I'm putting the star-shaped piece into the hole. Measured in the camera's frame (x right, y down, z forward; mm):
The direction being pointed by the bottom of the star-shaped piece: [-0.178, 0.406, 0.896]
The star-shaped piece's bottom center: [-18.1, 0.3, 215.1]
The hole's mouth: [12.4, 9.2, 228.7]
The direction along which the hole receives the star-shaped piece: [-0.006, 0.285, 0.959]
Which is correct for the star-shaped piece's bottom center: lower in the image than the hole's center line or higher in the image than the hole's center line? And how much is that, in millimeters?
higher, 4.7 mm
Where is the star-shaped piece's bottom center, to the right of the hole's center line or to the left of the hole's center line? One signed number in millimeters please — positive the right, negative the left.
-30.6
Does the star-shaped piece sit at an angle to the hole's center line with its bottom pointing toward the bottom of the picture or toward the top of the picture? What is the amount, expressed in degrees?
down, 7.7 degrees
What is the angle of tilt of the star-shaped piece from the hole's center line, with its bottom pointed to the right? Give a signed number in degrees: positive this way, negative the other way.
-9.9
